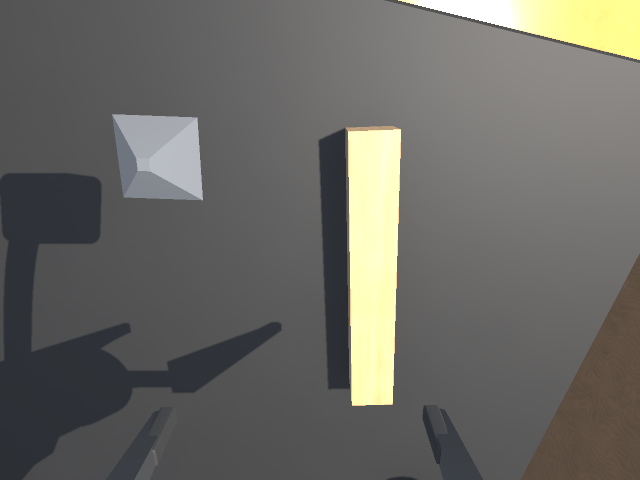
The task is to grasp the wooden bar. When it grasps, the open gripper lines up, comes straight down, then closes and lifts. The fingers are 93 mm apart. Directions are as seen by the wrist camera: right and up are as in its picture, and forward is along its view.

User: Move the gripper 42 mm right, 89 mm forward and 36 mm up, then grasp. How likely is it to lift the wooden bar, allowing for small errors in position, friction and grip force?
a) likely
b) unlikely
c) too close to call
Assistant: c
